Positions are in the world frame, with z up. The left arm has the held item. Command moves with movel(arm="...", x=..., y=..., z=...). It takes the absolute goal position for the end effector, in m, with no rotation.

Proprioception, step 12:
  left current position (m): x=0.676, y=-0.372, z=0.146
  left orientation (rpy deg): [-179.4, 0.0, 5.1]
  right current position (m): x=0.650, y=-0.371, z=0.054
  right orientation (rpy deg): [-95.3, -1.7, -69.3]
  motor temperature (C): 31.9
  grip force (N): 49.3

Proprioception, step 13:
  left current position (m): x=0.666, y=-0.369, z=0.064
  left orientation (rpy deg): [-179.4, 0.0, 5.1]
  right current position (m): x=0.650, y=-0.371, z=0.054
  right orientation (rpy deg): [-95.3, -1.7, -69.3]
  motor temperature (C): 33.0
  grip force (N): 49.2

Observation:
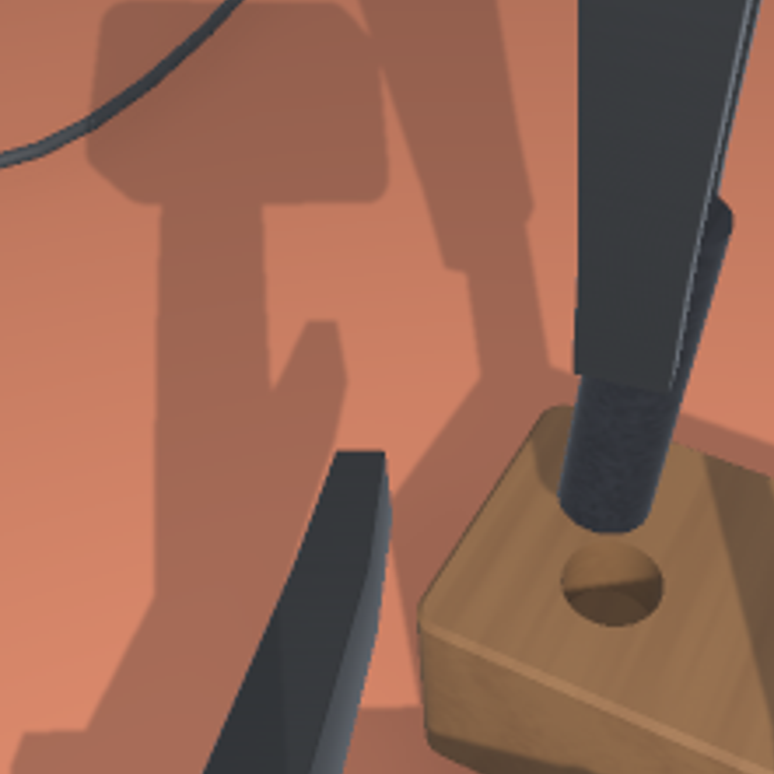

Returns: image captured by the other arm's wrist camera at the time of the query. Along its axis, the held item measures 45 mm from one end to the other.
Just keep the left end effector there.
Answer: movel(arm="left", x=0.666, y=-0.369, z=0.064)
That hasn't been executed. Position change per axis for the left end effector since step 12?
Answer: x=-0.010, y=0.003, z=-0.082
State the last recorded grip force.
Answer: 49.2 N
